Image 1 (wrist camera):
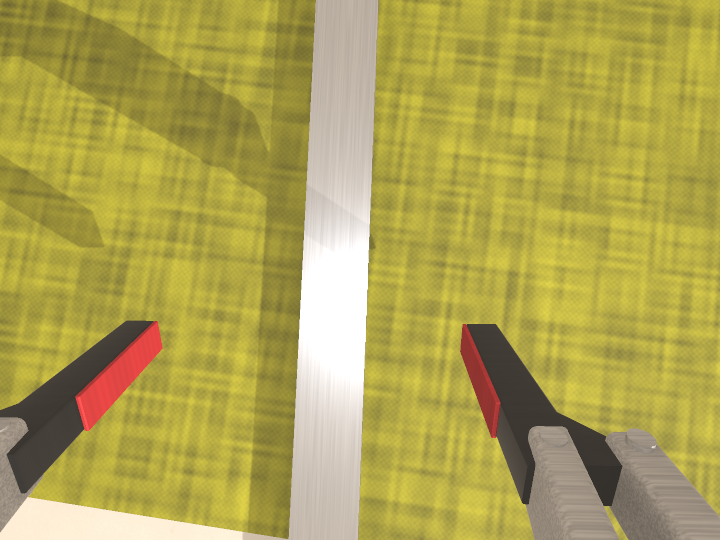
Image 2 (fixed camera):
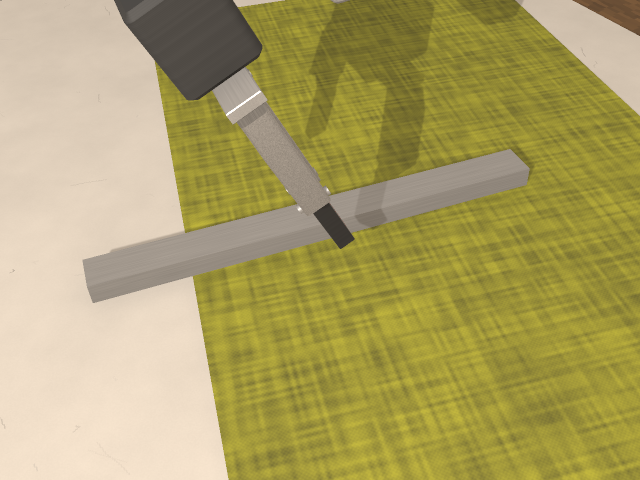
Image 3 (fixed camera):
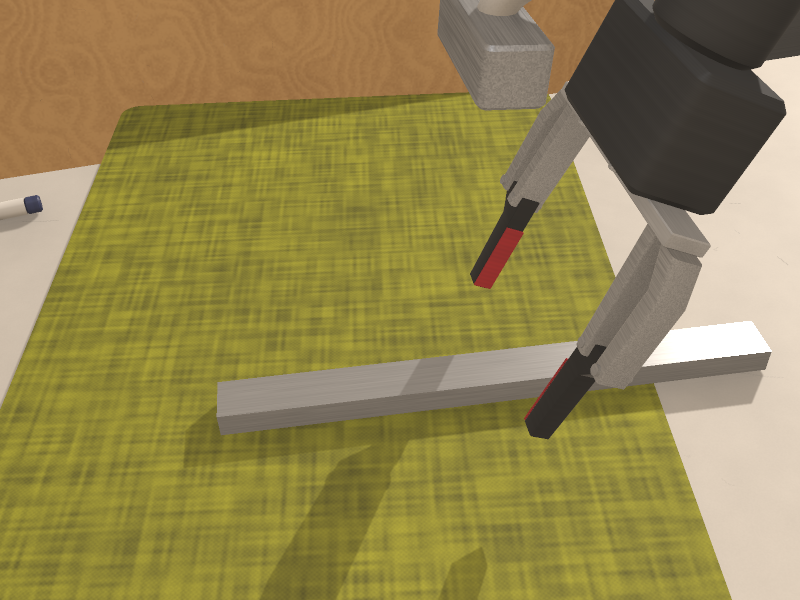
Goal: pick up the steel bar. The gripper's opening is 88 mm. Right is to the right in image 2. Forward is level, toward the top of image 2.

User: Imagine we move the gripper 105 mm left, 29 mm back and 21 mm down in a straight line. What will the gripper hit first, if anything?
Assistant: Nothing
